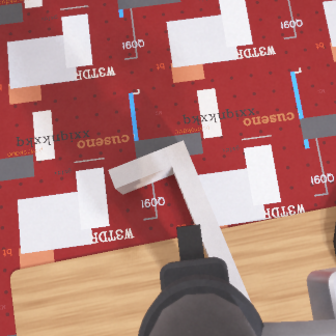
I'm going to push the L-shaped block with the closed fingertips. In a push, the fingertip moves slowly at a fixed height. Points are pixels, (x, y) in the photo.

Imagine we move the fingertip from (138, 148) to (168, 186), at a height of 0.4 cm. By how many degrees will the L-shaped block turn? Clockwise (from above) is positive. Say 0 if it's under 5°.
0
